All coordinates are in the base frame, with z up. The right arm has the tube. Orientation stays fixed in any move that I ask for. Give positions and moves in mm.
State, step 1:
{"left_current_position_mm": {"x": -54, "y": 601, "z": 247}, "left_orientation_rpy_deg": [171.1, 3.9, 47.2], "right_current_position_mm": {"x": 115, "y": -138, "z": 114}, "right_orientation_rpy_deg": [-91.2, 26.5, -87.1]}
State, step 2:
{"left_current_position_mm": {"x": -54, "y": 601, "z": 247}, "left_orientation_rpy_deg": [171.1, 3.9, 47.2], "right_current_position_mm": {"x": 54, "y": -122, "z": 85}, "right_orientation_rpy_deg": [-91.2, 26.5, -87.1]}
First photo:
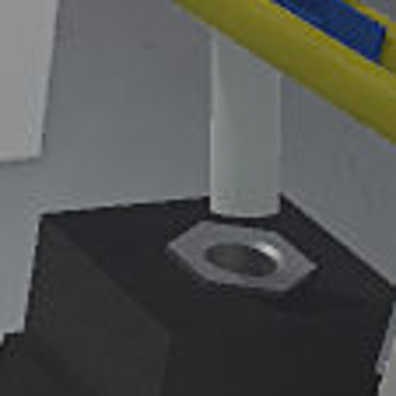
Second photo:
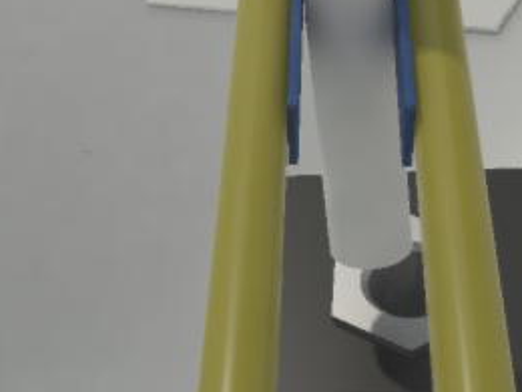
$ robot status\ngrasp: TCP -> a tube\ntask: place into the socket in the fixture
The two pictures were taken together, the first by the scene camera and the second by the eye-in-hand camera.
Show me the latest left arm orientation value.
[171.1, 3.9, 47.2]

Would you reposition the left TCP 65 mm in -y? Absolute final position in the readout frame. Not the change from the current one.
{"x": -54, "y": 536, "z": 247}
